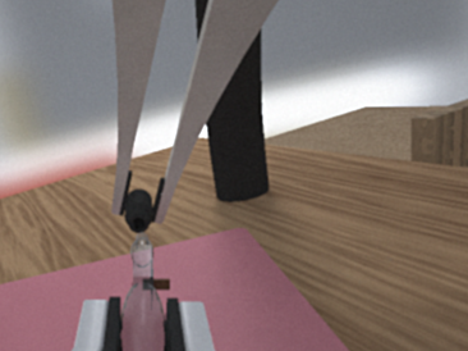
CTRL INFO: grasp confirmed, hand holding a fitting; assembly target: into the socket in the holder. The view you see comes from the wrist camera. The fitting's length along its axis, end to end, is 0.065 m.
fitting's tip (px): [142, 237]
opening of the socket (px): [138, 223]
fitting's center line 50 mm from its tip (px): [142, 325]
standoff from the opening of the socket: 11.3 mm
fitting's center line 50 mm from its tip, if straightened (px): [142, 327]
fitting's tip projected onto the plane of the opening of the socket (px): [142, 224]
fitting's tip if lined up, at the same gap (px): [138, 237]
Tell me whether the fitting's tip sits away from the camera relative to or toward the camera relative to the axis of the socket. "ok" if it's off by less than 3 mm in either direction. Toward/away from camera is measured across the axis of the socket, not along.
ok
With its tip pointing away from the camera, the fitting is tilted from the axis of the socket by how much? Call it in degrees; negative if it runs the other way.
1
